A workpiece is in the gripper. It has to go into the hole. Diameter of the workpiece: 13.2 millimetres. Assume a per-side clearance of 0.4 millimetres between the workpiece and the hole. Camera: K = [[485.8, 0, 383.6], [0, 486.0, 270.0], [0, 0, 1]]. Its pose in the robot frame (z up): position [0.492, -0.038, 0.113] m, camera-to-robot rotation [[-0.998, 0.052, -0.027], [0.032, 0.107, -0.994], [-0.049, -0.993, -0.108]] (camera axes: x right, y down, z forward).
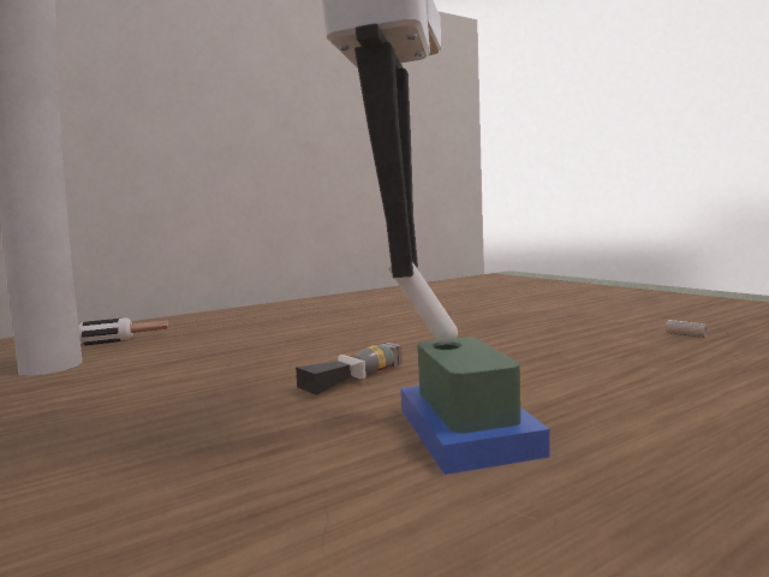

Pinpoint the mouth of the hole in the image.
[446, 345]
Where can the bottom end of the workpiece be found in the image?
[452, 342]
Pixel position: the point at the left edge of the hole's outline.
[433, 345]
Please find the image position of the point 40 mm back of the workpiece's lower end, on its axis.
[411, 281]
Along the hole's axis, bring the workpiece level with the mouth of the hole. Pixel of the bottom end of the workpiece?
[452, 345]
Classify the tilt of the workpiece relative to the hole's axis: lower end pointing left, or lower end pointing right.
right
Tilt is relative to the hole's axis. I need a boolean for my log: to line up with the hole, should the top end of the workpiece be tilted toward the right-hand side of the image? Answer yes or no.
yes
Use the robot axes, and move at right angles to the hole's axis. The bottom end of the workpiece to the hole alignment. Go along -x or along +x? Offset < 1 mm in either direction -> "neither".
+x
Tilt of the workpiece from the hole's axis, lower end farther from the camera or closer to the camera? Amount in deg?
closer, 1.4°
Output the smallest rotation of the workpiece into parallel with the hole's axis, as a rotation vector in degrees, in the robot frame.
[-6, -31, 0]
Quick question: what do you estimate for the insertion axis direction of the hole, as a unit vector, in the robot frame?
[0.00, 0.00, -1.00]
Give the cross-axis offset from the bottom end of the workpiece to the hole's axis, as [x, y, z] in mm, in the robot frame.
[3.2, -0.3, 0.0]
